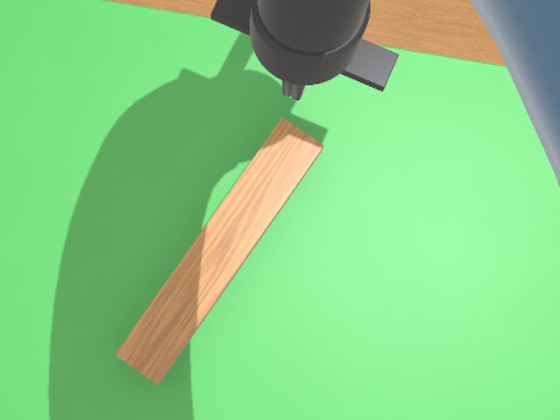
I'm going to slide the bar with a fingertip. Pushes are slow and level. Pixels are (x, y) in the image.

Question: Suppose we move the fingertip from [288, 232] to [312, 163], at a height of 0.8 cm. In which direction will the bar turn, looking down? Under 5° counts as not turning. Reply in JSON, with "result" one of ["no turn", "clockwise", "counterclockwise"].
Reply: {"result": "no turn"}
